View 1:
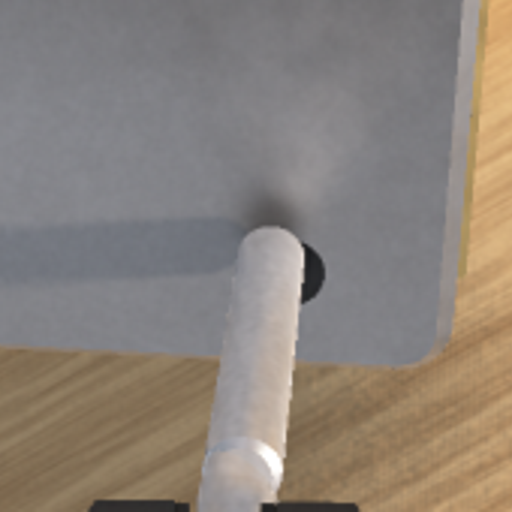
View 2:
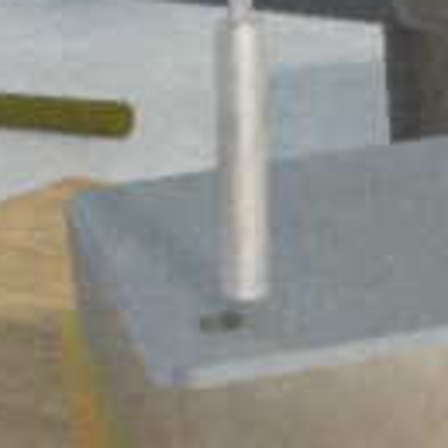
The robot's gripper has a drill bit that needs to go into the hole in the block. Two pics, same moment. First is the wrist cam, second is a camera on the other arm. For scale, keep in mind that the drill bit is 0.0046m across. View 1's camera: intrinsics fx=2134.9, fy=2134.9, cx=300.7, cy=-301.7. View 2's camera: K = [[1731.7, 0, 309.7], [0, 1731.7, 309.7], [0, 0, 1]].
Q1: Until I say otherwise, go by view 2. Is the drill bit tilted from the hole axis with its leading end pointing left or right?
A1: Left

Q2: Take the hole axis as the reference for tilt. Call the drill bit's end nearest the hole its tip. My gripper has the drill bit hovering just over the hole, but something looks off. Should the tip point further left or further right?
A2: Further right.

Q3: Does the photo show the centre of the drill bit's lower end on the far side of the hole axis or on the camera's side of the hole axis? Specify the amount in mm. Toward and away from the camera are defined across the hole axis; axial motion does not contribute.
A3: Far side, 1.5 mm

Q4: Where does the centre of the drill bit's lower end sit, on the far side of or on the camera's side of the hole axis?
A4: Far side

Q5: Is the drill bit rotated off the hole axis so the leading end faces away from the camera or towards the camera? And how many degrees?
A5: Towards, 2.9°

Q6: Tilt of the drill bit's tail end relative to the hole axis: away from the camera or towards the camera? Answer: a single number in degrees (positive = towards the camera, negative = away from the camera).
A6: -2.9
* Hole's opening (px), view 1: [285, 273]
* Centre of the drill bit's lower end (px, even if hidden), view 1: [271, 254]
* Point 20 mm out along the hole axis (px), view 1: [276, 461]
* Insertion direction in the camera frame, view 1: [0.02, -0.32, 0.95]
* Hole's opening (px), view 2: [221, 321]
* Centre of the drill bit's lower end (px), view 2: [244, 297]
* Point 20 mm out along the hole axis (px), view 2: [200, 114]
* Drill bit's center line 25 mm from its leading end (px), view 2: [240, 32]
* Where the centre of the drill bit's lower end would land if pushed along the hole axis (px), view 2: [245, 314]
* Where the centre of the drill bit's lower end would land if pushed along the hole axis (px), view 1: [272, 240]

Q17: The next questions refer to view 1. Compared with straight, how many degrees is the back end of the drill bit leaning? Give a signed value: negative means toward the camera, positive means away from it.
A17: -5.0°

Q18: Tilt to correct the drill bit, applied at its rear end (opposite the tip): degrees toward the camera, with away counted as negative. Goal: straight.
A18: -5.0°
